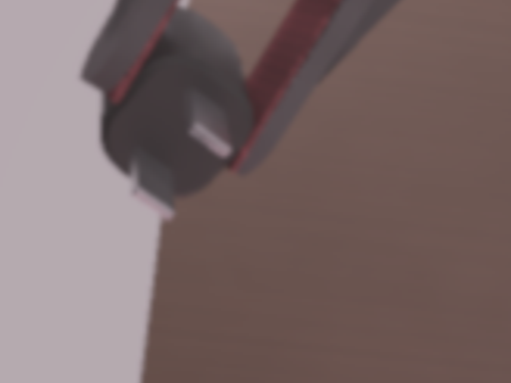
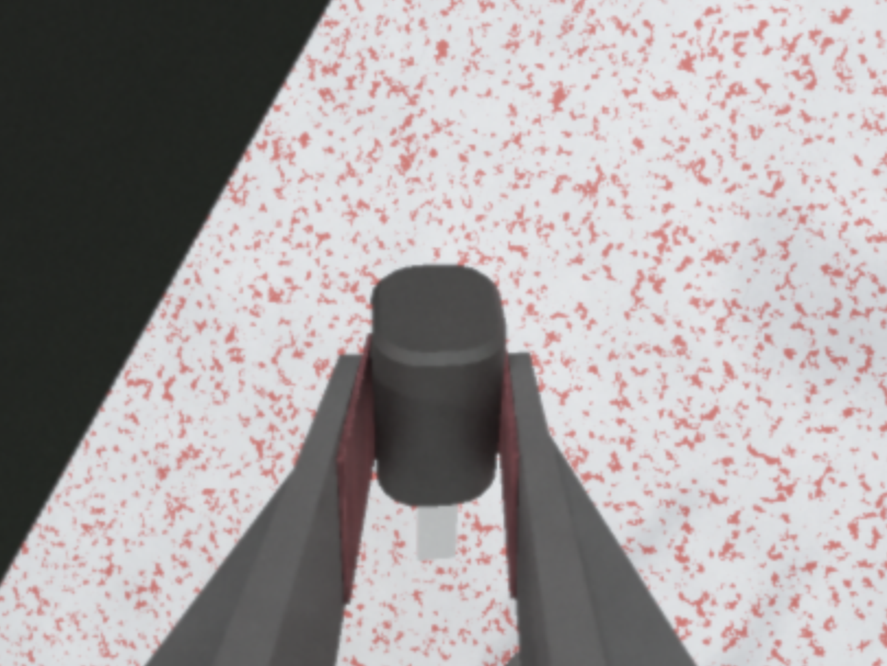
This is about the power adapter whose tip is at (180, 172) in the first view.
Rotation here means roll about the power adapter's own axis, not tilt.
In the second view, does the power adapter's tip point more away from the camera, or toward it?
away
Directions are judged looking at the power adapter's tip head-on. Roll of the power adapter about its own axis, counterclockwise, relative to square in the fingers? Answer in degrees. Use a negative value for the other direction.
-5.2
